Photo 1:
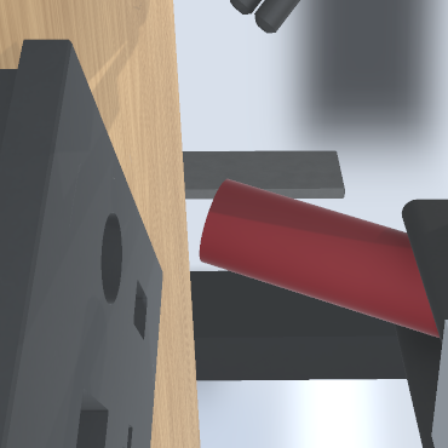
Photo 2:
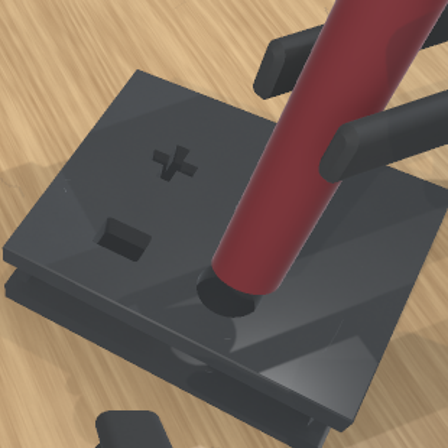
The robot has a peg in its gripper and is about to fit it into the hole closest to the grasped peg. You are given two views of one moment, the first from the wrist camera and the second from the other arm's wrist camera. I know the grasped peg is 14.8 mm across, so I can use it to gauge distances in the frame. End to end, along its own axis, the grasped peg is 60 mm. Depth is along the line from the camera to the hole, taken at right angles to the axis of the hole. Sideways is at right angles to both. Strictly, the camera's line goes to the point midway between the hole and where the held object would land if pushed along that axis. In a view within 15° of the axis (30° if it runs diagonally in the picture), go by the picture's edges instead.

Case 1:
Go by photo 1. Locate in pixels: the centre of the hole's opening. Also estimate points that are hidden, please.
[112, 258]

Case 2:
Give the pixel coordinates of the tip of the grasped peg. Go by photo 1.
[215, 220]

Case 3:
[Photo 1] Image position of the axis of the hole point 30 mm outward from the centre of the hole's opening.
[290, 256]

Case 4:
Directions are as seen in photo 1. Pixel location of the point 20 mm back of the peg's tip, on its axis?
[327, 255]

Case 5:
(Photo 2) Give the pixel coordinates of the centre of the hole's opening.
[229, 289]

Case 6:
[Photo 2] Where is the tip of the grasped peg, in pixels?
[245, 271]

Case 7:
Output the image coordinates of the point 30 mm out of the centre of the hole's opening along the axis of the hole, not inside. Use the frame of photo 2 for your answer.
[269, 210]

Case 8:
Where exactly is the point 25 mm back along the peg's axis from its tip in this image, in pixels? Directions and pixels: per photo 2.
[299, 169]

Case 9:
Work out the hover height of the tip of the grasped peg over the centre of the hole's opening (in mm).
17.3

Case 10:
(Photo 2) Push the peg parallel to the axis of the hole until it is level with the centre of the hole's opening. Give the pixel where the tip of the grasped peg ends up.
[224, 311]

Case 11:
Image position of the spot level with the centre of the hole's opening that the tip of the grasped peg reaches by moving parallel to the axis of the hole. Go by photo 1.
[114, 221]

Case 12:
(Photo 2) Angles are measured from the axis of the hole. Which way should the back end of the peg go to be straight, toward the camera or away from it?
Toward the camera, by 19°.

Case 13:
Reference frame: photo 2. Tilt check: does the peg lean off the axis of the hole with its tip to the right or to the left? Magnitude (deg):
1° left

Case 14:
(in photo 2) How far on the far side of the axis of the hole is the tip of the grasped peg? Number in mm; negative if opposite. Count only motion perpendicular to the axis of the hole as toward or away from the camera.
-6.2

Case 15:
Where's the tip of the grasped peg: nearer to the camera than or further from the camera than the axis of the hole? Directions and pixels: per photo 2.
Nearer
